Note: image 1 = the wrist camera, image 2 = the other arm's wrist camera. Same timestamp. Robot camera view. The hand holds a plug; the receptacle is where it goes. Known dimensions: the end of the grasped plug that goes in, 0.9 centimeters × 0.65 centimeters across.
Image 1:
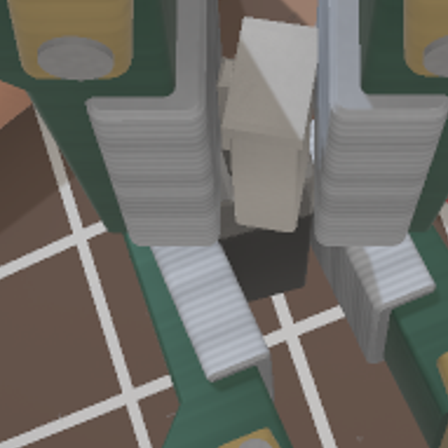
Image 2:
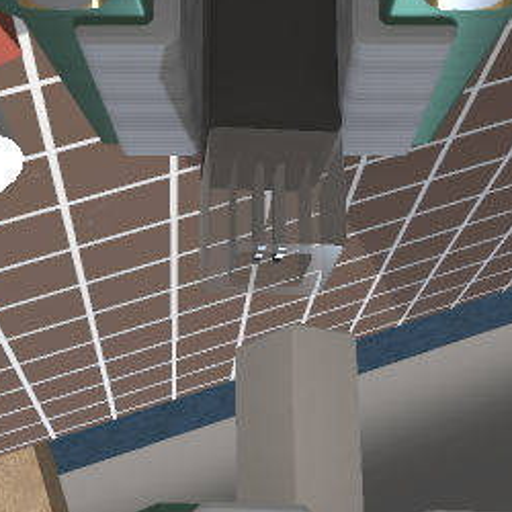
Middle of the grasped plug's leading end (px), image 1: (272, 190)
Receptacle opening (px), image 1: (248, 134)
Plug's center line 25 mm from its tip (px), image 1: (273, 81)
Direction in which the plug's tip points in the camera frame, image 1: [0.04, 0.22, 0.97]
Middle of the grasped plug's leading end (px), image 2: (294, 340)
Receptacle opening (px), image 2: (269, 270)
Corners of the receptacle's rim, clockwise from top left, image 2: (237, 251), (314, 253), (298, 287), (227, 285)
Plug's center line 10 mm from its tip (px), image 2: (297, 460)
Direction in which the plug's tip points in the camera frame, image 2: [-0.02, -0.94, 0.34]
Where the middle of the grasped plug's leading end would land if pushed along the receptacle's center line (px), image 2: (291, 226)
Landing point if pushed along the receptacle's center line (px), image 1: (271, 223)

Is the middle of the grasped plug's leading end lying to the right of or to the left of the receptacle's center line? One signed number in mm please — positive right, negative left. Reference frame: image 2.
+2

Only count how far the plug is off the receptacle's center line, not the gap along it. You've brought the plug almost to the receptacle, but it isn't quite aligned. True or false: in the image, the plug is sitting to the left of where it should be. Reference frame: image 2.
False

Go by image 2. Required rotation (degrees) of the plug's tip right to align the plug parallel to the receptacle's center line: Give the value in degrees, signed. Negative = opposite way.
0

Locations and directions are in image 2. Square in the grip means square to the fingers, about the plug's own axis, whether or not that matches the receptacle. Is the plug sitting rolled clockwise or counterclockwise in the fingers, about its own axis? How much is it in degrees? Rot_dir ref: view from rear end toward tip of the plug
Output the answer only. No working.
Clockwise, 10 degrees

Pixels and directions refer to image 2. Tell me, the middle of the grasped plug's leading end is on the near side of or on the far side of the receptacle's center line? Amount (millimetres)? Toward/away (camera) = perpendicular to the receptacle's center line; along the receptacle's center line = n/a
Near side, 11 mm

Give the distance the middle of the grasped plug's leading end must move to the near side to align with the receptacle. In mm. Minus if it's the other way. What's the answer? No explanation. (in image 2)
-11

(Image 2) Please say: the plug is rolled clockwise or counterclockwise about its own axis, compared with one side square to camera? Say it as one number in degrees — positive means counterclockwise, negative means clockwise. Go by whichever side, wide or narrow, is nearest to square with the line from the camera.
-35

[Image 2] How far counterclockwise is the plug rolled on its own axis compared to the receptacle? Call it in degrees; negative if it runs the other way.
-26

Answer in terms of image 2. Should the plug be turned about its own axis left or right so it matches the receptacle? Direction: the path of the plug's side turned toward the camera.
Left
